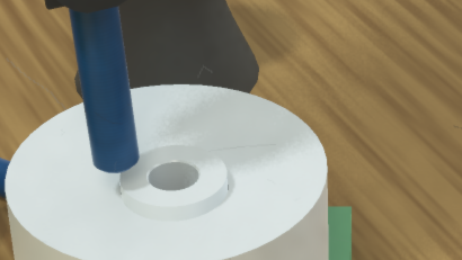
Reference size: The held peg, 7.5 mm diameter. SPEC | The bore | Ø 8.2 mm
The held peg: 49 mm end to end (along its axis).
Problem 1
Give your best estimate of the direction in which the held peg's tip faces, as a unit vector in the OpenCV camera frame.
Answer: [0.09, 0.86, 0.51]
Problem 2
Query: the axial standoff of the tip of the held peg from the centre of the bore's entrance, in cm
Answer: 0.40
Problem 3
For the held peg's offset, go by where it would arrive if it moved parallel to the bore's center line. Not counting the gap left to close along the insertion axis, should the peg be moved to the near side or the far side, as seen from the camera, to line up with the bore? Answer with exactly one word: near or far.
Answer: far
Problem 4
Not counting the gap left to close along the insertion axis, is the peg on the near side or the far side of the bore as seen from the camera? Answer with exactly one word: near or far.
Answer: near
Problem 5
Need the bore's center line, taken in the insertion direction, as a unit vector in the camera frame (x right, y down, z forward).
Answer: [0.05, 0.86, 0.51]
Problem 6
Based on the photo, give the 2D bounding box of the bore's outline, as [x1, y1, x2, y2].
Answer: [148, 160, 198, 189]
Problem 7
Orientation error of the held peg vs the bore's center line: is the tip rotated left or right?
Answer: Right
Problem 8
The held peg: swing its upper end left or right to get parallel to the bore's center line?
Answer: Right
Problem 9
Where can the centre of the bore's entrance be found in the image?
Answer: (173, 175)
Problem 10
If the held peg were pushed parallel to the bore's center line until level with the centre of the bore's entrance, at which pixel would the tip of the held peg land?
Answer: (118, 183)
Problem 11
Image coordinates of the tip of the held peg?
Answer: (116, 163)
